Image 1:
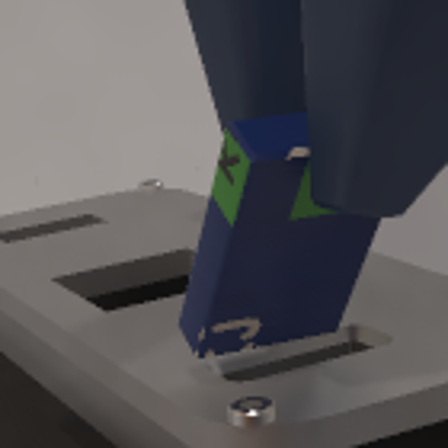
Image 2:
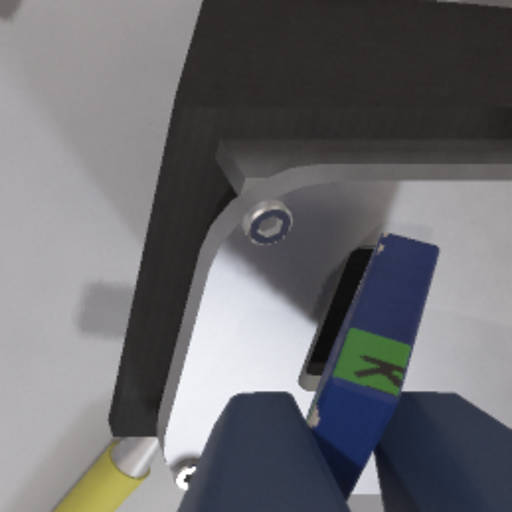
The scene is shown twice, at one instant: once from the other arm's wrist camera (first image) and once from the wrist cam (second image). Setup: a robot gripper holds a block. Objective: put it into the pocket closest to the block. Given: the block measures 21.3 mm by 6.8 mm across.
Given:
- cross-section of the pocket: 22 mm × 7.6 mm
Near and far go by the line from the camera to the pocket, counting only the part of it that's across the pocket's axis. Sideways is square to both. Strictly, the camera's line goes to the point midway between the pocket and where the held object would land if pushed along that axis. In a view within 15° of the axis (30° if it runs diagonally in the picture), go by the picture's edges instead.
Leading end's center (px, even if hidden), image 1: (258, 329)
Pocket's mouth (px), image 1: (300, 352)
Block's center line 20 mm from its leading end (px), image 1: (296, 208)
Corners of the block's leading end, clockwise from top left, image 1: (181, 327), (314, 302), (332, 332), (198, 358)
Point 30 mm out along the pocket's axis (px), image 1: (286, 120)
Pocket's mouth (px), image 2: (358, 322)
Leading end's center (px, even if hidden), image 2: (381, 304)
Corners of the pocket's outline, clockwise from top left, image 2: (357, 256), (414, 256), (359, 382), (308, 382)
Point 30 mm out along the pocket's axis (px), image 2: (466, 479)
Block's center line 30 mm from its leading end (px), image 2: (332, 451)
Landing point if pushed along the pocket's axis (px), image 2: (366, 282)
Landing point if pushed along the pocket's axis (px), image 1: (260, 365)
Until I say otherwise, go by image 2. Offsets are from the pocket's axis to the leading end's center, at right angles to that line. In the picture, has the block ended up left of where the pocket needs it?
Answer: No
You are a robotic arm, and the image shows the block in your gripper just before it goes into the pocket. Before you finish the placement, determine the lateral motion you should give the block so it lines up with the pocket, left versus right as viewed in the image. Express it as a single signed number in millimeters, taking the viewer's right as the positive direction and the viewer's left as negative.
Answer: -3.7 mm
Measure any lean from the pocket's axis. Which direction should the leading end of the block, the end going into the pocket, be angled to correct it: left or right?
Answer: left
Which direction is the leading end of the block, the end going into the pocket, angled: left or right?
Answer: right
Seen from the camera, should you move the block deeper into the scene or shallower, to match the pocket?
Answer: Deeper
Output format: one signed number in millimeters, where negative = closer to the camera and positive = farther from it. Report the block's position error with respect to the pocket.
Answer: -5.8
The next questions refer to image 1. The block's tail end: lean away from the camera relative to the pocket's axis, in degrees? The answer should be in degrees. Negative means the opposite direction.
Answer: -27
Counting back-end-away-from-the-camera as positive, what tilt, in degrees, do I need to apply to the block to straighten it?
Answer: 27 degrees
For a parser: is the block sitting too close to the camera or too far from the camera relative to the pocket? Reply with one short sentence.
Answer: It is too close to the camera.
